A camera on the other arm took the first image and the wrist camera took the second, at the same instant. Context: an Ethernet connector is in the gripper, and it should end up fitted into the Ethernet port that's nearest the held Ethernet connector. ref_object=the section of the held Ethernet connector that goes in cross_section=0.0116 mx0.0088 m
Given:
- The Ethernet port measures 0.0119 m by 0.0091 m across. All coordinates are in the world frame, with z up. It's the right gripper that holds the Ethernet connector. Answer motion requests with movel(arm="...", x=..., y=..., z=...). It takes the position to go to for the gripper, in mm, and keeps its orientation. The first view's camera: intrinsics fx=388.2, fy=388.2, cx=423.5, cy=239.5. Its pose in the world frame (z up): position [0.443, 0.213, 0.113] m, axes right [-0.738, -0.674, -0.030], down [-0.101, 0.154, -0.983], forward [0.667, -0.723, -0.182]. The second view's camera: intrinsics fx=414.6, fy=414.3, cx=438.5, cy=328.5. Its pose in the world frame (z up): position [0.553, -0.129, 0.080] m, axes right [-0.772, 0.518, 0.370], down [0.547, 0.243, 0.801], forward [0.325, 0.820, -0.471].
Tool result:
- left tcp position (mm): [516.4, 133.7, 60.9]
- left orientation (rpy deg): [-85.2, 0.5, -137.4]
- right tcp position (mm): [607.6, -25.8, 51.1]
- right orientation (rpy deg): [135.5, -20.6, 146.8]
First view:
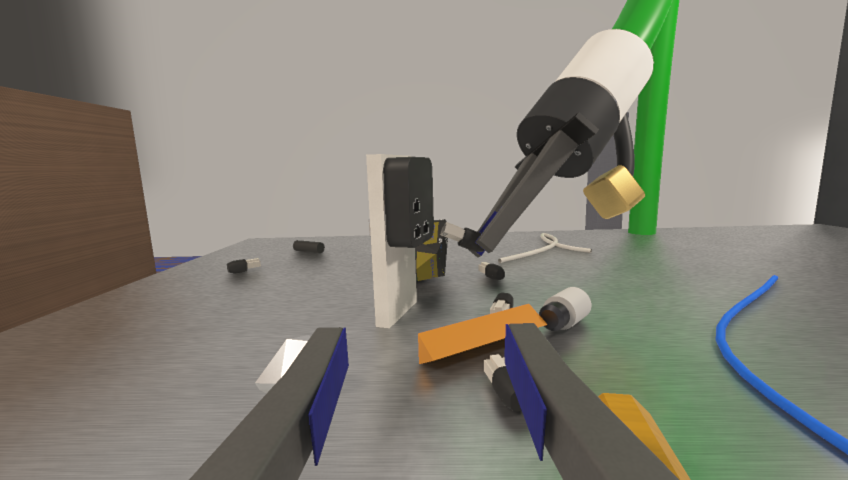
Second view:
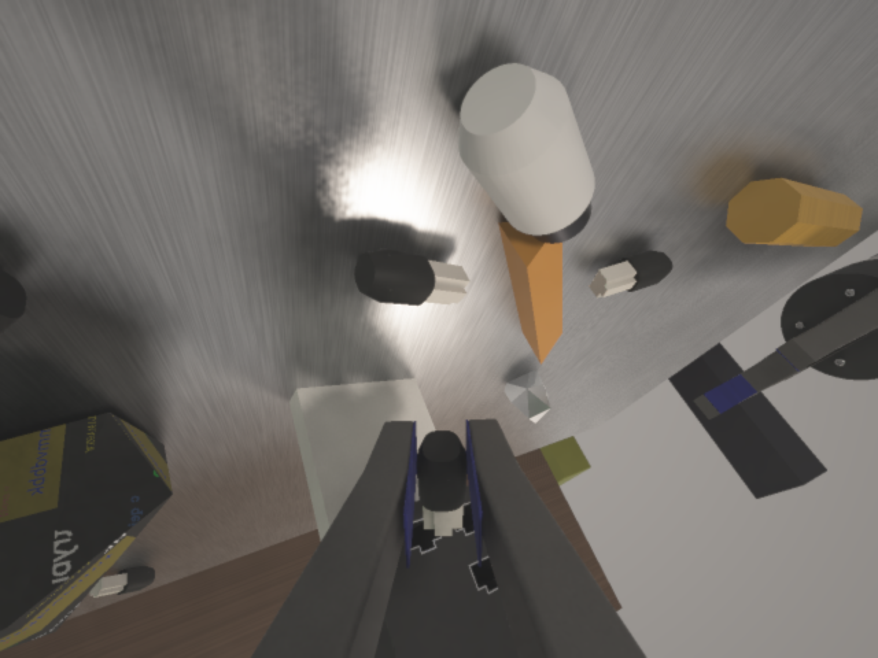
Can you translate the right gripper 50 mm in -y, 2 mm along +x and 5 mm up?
movel(arm="right", x=609.6, y=-75.8, z=56.1)

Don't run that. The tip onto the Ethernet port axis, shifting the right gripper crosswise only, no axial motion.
movel(arm="right", x=607.6, y=-25.8, z=51.1)
